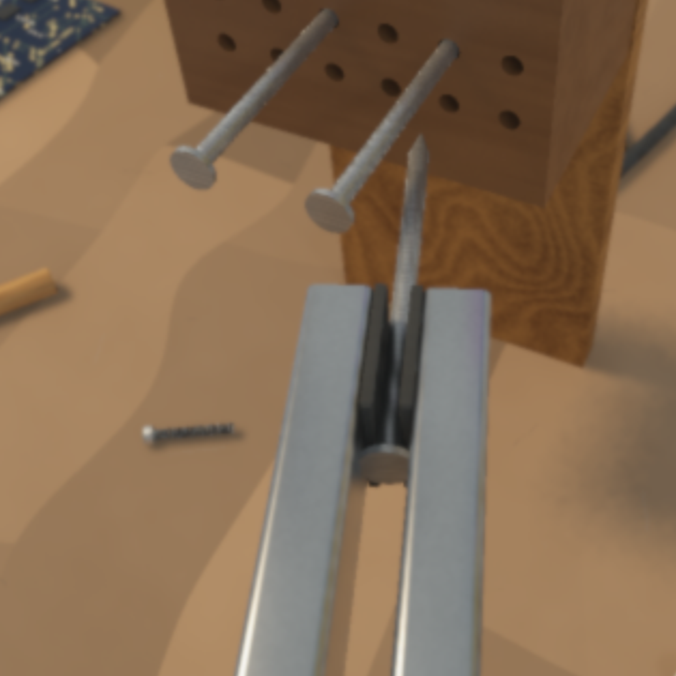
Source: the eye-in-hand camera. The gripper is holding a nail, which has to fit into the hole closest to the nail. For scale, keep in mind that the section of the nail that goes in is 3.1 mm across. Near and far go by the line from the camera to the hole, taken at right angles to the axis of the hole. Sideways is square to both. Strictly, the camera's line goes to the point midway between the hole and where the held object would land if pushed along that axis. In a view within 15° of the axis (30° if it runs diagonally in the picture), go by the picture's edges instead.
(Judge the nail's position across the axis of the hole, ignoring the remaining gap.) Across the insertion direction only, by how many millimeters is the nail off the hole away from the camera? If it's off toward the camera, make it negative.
-2 mm
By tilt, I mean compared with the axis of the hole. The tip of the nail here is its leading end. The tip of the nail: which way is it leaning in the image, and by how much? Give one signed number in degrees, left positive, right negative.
18.0°
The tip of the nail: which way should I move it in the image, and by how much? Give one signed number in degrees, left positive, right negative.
-18.0°
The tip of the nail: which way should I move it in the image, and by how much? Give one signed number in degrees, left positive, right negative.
-18.0°
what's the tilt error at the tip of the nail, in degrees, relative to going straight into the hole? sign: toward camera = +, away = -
-10.8°
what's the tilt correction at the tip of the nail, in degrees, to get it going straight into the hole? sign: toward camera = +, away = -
+10.8°
